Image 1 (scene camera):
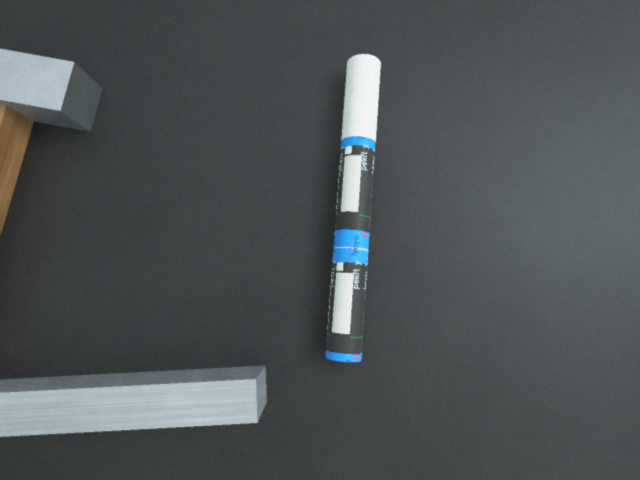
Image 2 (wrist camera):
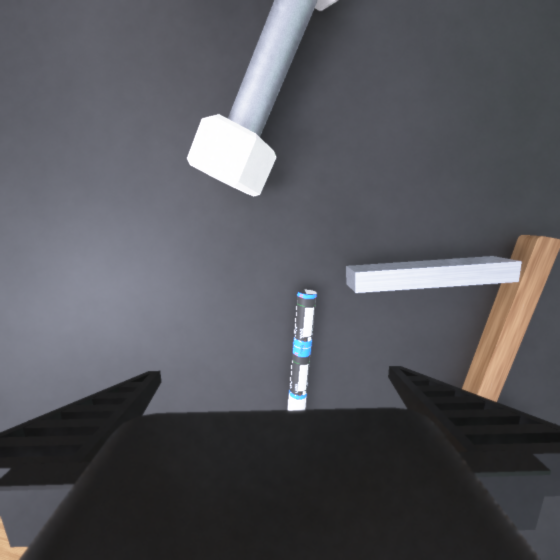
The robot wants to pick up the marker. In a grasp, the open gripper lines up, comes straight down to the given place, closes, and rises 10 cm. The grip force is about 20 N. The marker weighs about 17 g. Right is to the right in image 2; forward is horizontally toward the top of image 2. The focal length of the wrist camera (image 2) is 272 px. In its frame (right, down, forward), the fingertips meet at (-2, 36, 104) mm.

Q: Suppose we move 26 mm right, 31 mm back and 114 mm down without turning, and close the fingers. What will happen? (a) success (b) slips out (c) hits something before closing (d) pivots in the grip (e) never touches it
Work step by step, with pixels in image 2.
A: Open fingertips: (252, 329) and (359, 327)
Their height above the table: 25 mm
Way in: clear.
Between the pads: nothing. They close 9 mm short of it.
Answer: e

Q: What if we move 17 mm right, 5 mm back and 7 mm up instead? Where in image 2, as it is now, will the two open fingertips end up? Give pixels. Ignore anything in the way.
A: (201, 397) and (440, 392)

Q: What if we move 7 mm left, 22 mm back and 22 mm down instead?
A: (169, 391) and (351, 387)
